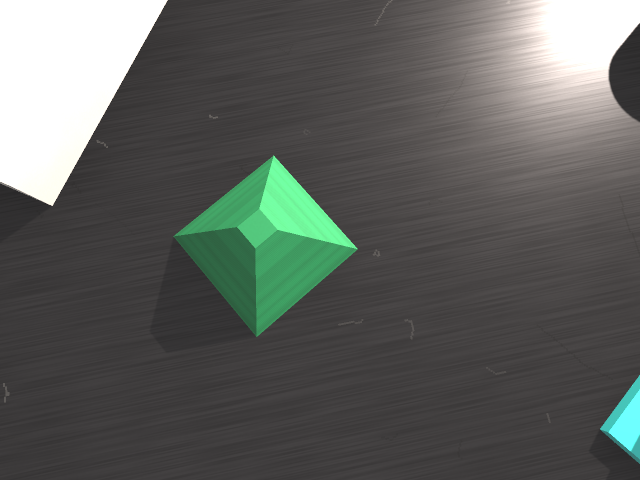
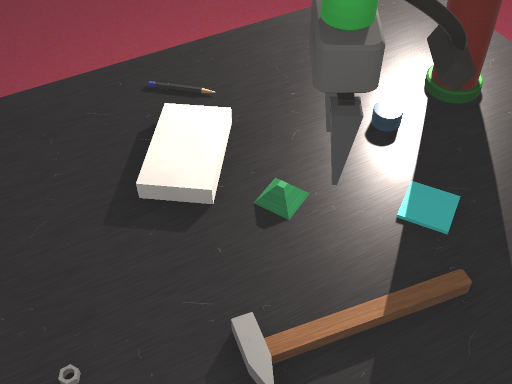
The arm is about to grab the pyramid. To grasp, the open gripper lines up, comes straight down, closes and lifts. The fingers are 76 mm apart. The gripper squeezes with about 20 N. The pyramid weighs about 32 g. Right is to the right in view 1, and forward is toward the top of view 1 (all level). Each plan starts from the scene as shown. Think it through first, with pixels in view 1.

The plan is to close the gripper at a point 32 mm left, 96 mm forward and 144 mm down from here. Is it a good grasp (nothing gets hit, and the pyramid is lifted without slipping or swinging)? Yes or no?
Open fingertips: [200, 324] and [263, 142]
Their height above the table: 18 mm
Way in: clear.
The fingers overlap it by 9 mm from their tips.
They meet a corner or a slope.
That's too steep for friction to hold.
Answer: No

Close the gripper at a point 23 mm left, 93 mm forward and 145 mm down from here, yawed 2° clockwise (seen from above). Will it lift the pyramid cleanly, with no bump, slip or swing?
Open fingertips: [222, 330] and [288, 150]
Their height above the table: 17 mm
Way in: clear.
The fingers overlap it by 11 mm from their tips.
They meet a corner or a slope.
That's too steep for friction to hold.
Answer: No.
